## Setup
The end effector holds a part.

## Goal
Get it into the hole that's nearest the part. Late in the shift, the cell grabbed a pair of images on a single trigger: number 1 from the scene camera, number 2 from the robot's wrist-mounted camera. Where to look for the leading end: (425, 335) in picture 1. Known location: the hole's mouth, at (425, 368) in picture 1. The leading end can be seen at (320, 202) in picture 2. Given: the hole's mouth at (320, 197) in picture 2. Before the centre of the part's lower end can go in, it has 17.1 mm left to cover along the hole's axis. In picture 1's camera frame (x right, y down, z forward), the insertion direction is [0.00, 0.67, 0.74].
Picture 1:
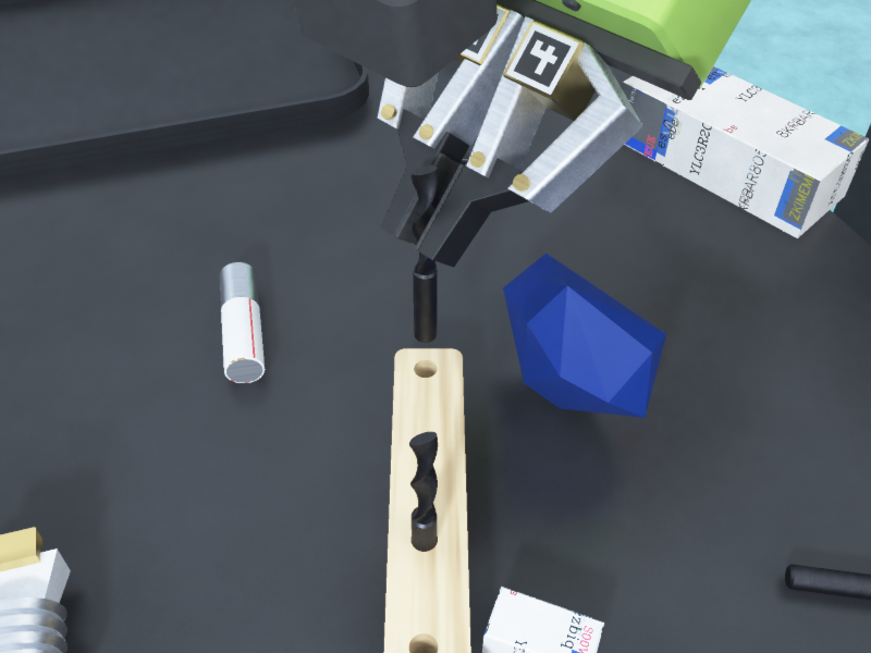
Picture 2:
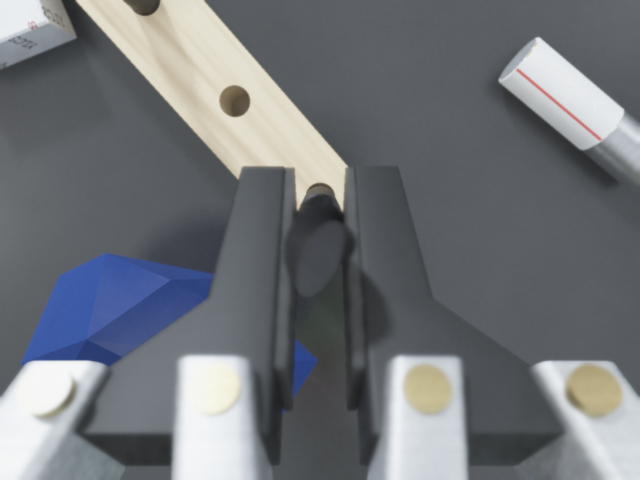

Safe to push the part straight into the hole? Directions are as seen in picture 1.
Yes. It's lined up and straight, so push it straight in.
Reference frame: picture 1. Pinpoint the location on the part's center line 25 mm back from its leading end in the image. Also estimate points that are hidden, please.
(425, 282)
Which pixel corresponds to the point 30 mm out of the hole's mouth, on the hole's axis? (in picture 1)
(425, 308)
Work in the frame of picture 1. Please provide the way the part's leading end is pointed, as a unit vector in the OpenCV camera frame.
[0.00, 0.67, 0.74]
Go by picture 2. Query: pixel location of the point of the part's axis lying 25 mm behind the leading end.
(320, 213)
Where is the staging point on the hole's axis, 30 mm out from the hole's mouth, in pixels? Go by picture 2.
(320, 207)
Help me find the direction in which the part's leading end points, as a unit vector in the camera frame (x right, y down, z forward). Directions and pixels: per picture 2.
[0.00, -0.15, 0.99]
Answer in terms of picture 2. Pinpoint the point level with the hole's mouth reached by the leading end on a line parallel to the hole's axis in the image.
(320, 197)
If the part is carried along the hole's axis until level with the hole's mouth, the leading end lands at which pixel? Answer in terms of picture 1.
(425, 369)
